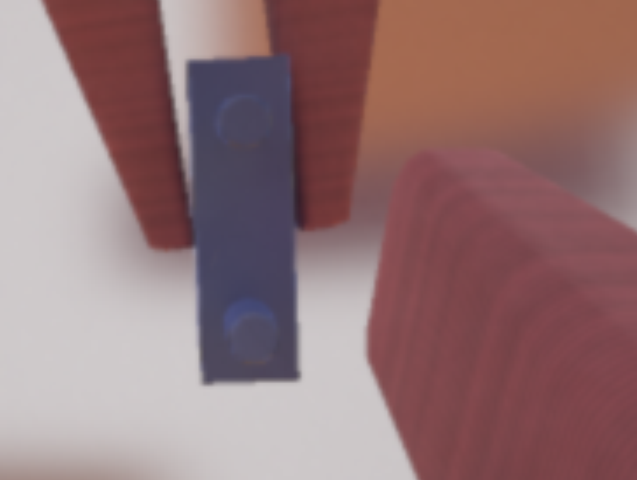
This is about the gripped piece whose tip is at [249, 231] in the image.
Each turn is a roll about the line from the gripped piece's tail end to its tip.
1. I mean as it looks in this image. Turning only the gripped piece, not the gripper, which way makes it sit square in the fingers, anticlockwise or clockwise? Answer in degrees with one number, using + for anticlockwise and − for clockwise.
5
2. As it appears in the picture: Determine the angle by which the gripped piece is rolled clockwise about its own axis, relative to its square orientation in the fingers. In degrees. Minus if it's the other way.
5
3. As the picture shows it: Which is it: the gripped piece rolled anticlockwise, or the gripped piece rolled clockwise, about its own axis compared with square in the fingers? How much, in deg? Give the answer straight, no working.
clockwise, 5°
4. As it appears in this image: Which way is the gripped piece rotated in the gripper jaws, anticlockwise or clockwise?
clockwise
